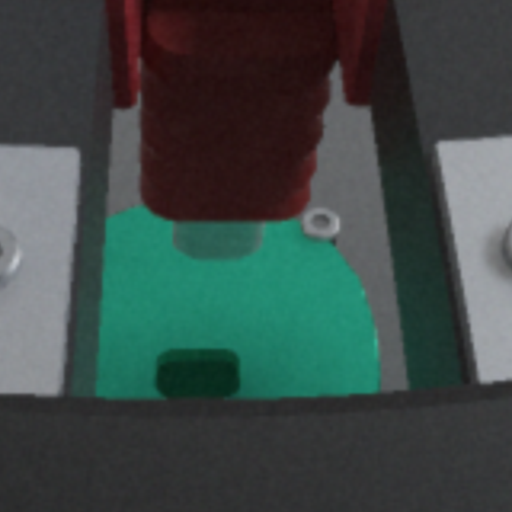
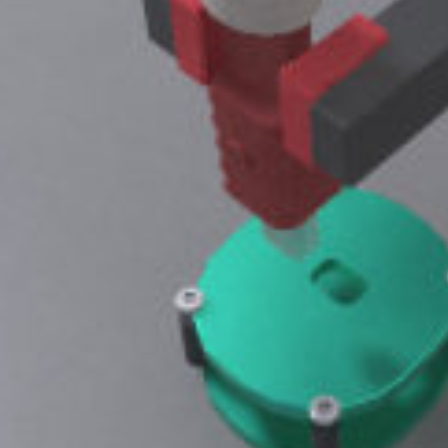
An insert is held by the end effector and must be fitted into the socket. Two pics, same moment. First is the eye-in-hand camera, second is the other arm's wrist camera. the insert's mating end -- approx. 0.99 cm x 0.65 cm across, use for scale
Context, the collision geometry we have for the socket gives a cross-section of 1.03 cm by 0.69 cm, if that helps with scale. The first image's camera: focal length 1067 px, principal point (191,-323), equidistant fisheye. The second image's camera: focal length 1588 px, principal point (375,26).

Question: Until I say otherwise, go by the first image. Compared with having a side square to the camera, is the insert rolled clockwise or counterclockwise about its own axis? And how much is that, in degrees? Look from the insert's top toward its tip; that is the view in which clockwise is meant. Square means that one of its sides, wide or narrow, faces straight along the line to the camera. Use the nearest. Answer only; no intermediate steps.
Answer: Counterclockwise, 5.7°
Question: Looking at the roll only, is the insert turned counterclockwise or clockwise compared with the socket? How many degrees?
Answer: Clockwise, 1.3°
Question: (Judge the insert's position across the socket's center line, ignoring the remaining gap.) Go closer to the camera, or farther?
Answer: Closer.
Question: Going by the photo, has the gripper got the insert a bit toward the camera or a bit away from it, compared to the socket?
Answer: A bit away from the camera, 9 mm.
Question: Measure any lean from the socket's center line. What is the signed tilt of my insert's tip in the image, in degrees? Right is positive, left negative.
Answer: -1.9°
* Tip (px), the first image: (215,243)
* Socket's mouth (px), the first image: (197,373)
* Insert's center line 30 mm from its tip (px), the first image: (232,79)
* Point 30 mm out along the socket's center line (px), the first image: (199,260)
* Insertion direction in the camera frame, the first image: [0.00, 0.87, 0.50]
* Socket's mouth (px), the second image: (338,282)
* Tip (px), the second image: (292,245)
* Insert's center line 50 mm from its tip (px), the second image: (266,42)
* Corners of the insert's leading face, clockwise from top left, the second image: (268,243), (287,227), (315,248), (296,264)
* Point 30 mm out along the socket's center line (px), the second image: (335,178)
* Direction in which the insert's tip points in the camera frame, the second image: [0.04, 0.70, 0.71]
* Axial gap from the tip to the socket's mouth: 18 mm
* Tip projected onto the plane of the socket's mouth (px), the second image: (296,305)
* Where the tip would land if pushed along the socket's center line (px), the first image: (213,311)
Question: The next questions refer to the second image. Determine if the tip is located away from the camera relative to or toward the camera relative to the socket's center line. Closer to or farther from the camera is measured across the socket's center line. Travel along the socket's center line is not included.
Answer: Toward
